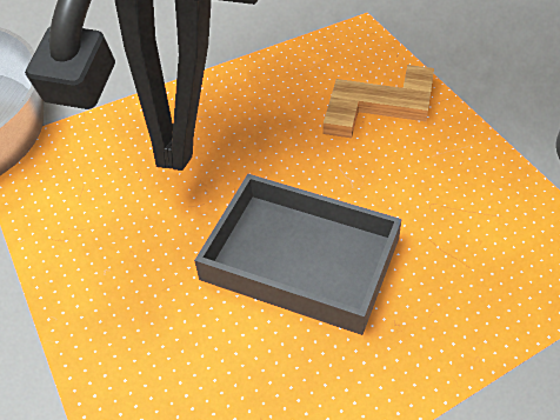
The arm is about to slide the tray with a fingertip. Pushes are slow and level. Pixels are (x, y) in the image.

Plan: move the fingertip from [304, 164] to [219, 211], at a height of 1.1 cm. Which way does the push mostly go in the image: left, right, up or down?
left

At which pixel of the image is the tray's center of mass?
[301, 252]

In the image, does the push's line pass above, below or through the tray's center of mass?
Above it

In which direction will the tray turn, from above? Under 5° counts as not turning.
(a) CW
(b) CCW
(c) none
b
